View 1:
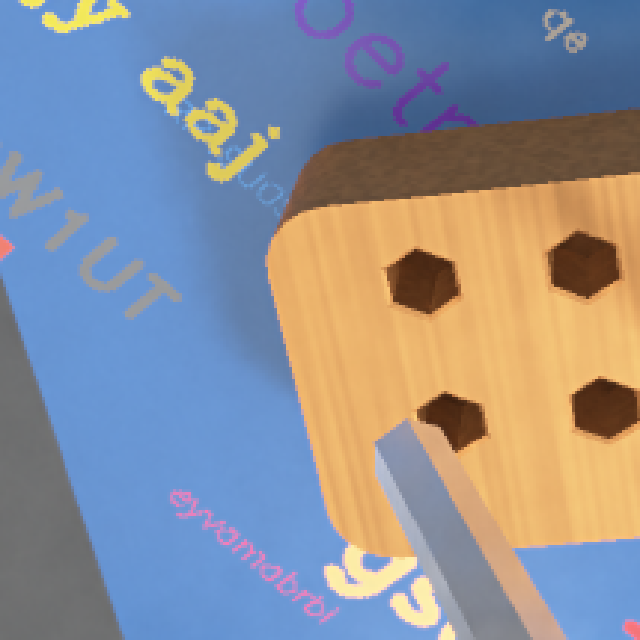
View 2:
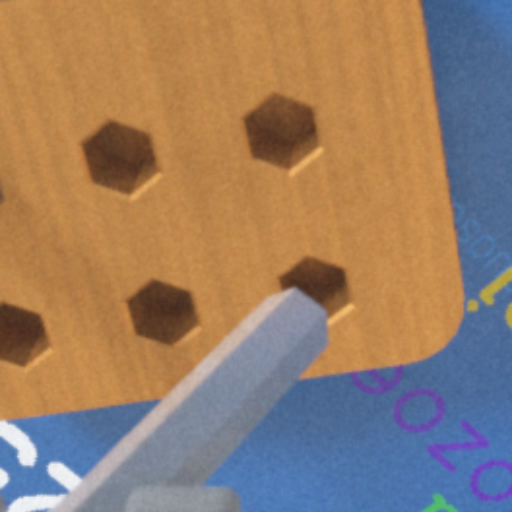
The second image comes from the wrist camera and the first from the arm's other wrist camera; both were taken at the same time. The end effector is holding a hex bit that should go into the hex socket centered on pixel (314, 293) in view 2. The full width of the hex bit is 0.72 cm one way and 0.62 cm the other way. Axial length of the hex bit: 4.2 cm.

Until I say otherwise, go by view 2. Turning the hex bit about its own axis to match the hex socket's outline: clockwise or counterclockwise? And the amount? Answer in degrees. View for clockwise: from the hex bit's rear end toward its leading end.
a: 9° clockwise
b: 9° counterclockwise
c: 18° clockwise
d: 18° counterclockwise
b
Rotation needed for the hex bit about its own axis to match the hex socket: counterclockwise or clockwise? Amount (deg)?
counterclockwise, 9°
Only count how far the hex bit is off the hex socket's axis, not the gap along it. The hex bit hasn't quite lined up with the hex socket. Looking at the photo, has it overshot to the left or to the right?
It has overshot to the left.
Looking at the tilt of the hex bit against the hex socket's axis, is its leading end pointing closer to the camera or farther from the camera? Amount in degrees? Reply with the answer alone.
closer, 7°
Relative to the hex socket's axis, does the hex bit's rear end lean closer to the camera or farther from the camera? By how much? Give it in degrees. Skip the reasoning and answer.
farther, 7°
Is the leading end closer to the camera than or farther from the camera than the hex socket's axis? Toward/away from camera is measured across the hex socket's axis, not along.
closer
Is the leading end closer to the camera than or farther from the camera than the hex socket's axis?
closer
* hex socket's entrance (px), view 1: (421, 284)
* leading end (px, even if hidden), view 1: (406, 448)
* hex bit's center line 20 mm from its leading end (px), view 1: (483, 588)
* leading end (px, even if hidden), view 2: (299, 319)
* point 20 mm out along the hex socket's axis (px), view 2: (305, 390)
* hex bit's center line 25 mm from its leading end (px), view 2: (153, 472)
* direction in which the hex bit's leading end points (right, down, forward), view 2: [0.43, -0.51, 0.74]
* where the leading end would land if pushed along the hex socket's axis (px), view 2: (308, 238)
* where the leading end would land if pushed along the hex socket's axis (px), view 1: (427, 336)
